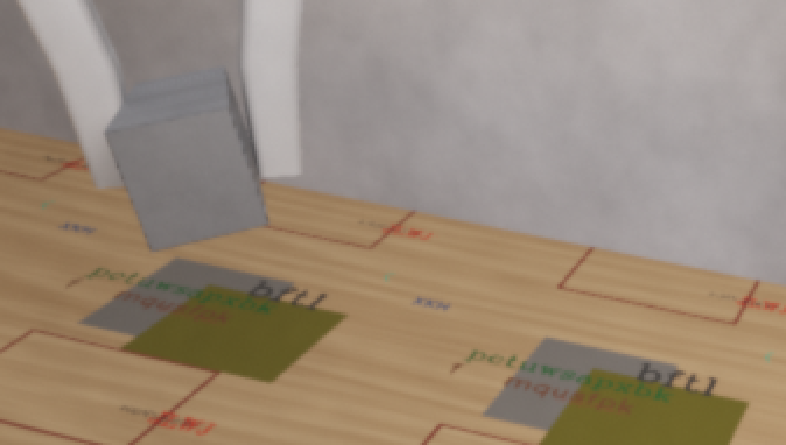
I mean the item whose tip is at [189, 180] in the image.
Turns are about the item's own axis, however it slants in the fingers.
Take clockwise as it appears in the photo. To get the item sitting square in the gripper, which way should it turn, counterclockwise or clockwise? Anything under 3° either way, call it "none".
Clockwise

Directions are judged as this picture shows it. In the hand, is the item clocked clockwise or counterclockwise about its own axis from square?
Counterclockwise

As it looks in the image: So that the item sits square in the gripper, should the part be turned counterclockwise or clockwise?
Clockwise

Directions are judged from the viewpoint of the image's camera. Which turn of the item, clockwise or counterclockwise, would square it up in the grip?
Clockwise
